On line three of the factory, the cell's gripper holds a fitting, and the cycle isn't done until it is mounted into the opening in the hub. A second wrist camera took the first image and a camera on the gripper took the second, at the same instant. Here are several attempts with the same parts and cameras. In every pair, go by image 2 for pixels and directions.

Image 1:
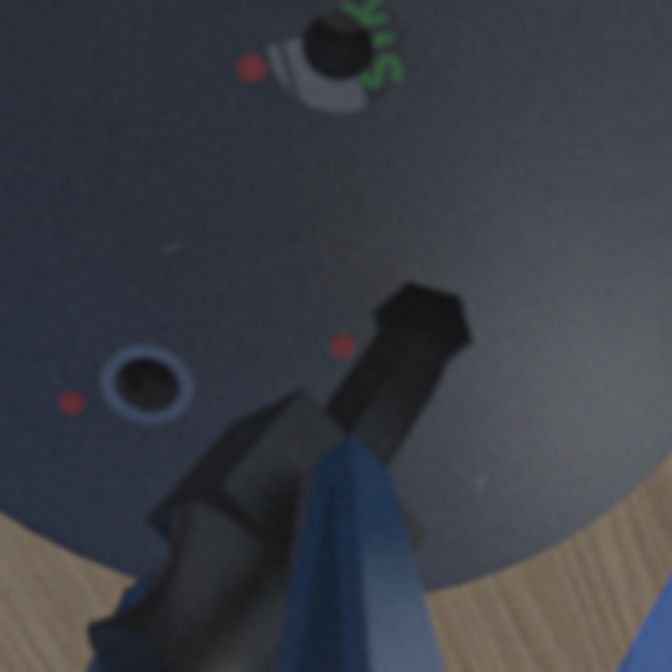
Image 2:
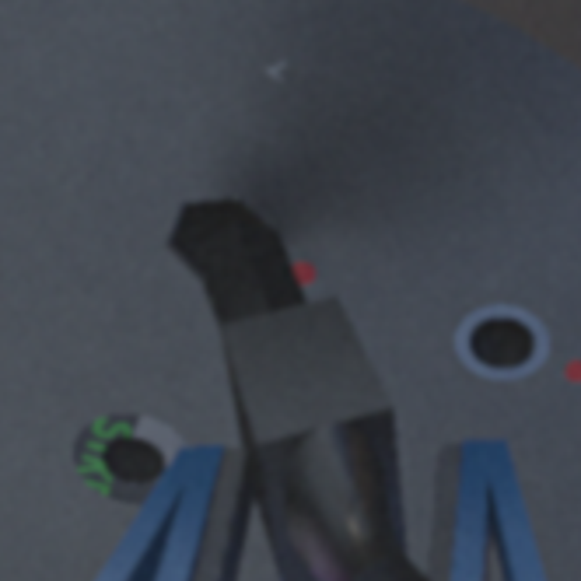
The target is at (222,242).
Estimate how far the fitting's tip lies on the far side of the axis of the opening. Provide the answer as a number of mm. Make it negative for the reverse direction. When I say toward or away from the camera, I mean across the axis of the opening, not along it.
-1
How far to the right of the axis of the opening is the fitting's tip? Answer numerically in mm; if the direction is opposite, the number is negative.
2
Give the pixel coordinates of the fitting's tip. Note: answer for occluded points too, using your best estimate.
(239,255)
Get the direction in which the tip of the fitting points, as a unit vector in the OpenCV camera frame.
[-0.37, -0.66, 0.65]
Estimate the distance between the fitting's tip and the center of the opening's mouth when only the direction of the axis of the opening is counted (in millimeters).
3

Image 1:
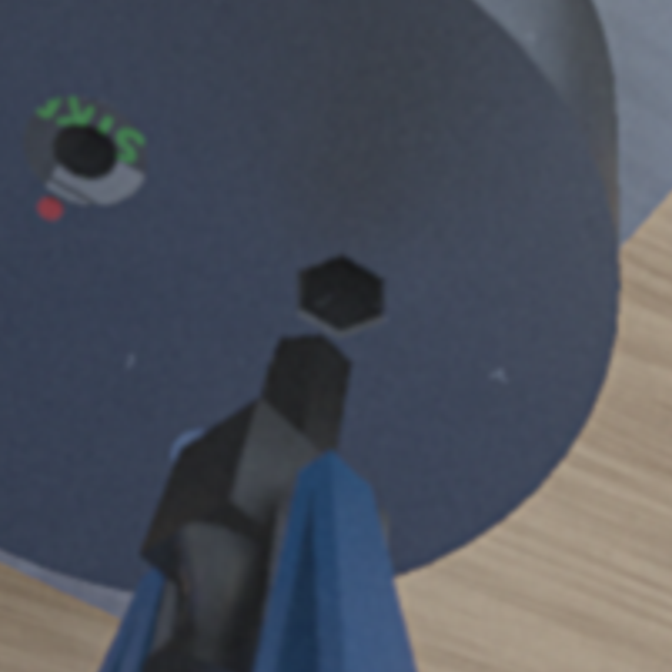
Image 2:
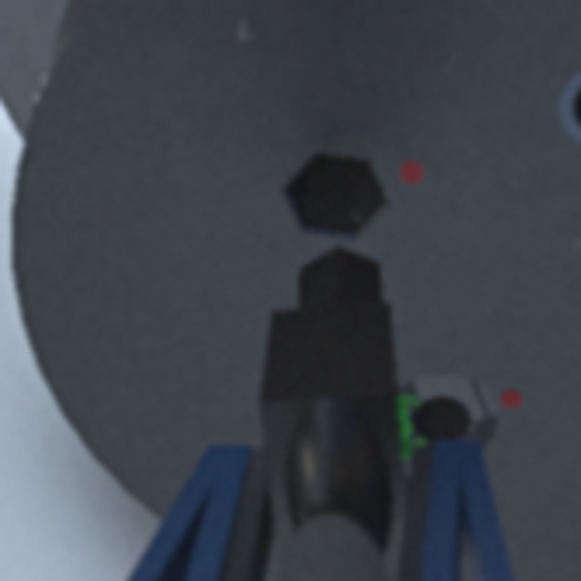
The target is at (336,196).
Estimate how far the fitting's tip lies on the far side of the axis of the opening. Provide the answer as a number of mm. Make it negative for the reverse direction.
2
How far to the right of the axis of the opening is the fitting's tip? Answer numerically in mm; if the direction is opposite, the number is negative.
1
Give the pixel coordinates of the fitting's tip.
(341,282)
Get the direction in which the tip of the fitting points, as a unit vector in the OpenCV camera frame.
[-0.11, -0.56, 0.82]
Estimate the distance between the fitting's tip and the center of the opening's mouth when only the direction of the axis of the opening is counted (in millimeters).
11

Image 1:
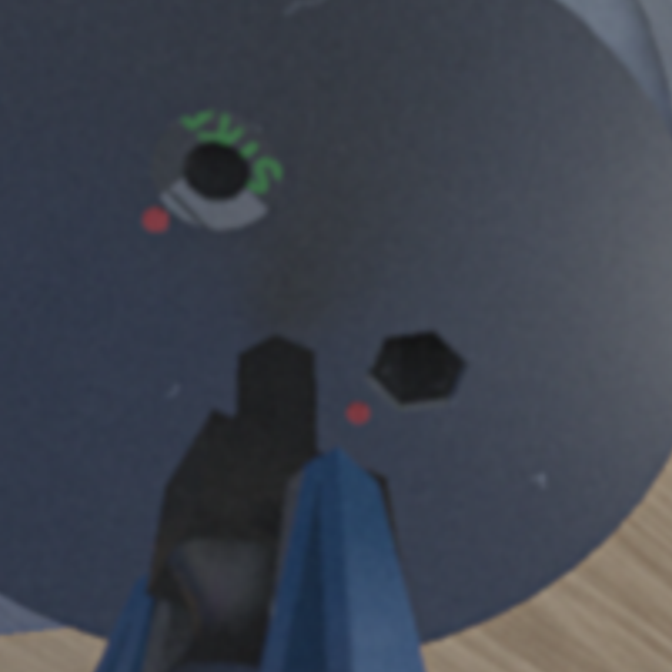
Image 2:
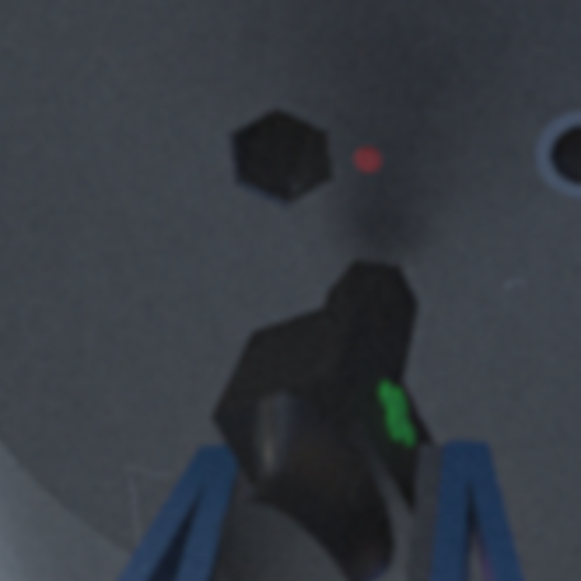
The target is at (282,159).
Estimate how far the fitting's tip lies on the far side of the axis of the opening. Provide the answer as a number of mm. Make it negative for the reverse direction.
8
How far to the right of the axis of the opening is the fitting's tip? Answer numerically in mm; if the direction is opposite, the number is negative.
9
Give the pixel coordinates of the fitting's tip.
(373,295)
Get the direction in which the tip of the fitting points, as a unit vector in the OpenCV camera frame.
[0.02, -0.51, 0.86]
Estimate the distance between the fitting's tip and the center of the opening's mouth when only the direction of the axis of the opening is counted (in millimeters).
5

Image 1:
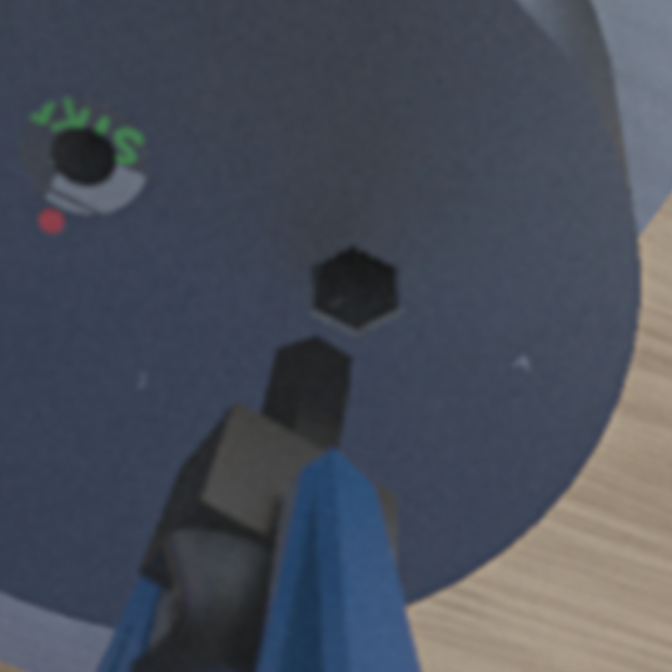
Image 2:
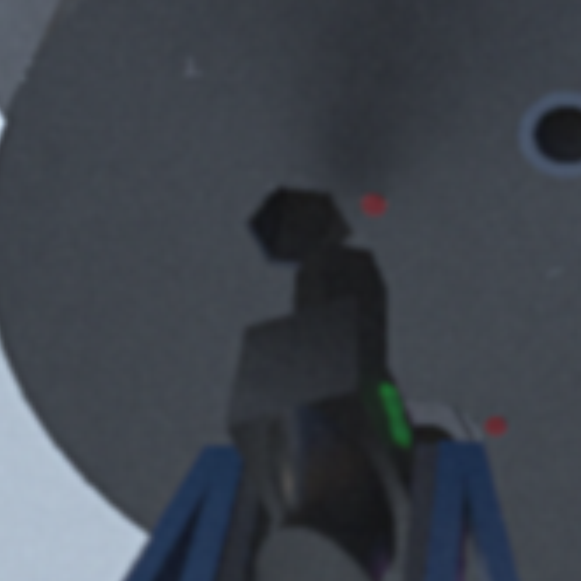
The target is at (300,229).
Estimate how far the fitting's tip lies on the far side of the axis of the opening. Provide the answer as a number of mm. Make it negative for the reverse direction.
-1
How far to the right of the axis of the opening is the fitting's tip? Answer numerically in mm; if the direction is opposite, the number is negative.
4
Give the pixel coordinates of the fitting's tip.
(341,277)
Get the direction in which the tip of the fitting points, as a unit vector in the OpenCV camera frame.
[-0.09, -0.58, 0.81]
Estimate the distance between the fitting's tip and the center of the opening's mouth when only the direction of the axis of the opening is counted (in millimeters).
8

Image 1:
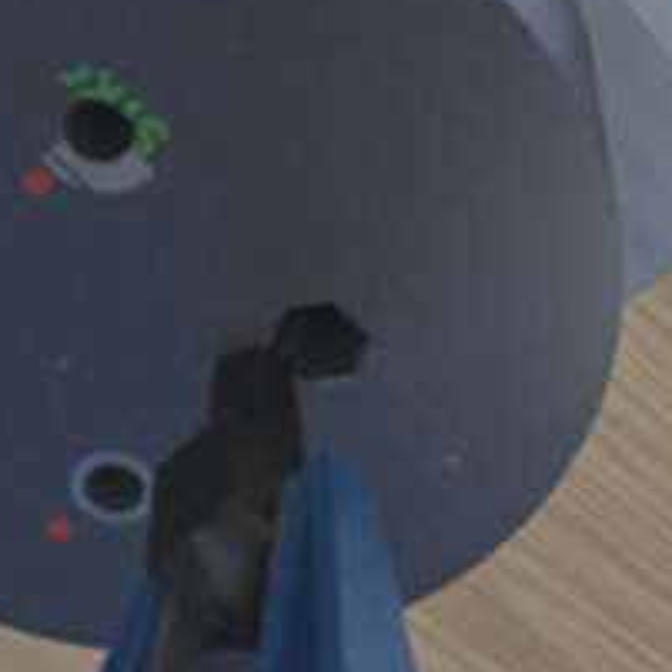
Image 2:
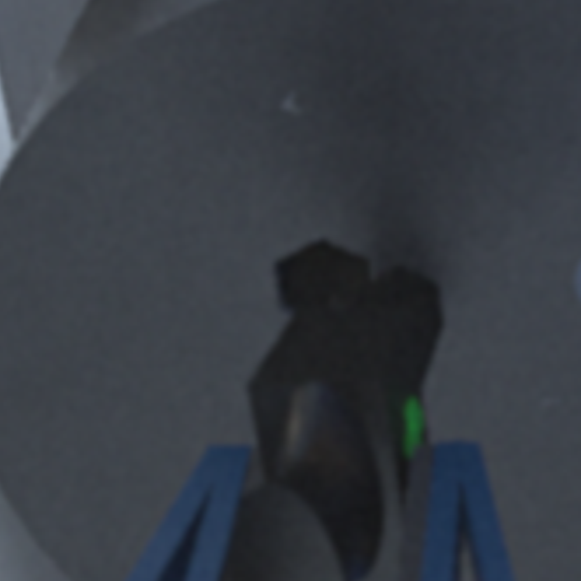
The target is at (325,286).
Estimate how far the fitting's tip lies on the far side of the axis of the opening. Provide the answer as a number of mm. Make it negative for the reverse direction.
0
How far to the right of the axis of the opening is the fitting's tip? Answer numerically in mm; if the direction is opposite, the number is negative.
6
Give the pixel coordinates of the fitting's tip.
(403,303)
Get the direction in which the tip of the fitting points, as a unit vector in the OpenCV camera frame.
[0.09, -0.48, 0.87]
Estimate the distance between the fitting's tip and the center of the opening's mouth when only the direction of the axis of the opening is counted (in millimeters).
1

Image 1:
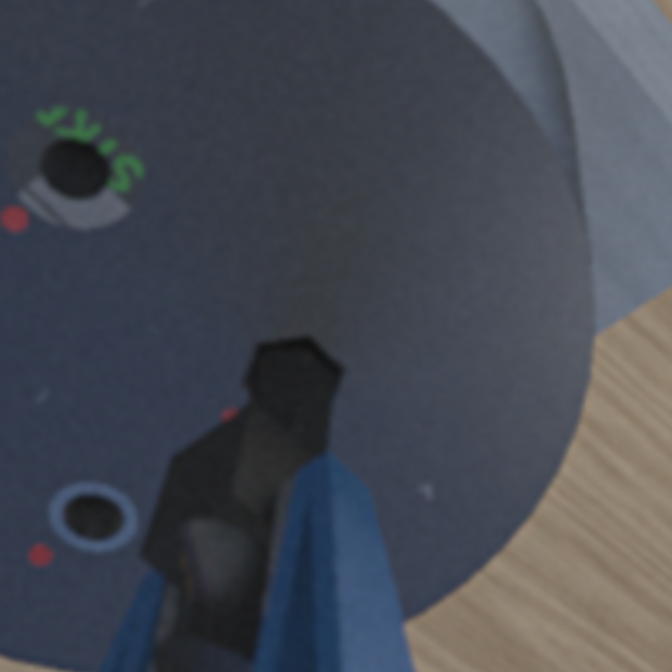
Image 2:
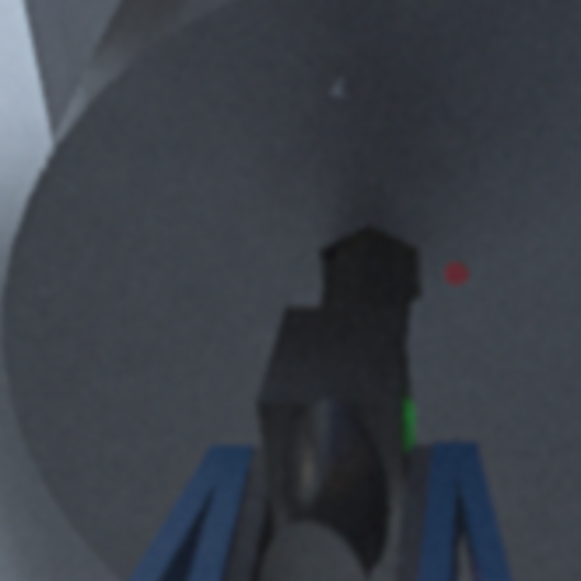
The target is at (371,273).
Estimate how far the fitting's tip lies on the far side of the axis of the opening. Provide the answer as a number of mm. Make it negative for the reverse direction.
0
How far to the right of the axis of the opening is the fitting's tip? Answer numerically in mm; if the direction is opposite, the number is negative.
0
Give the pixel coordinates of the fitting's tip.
(370,277)
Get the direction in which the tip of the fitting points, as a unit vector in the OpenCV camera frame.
[-0.02, -0.58, 0.81]
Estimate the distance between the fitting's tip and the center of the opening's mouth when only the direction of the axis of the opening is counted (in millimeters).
1
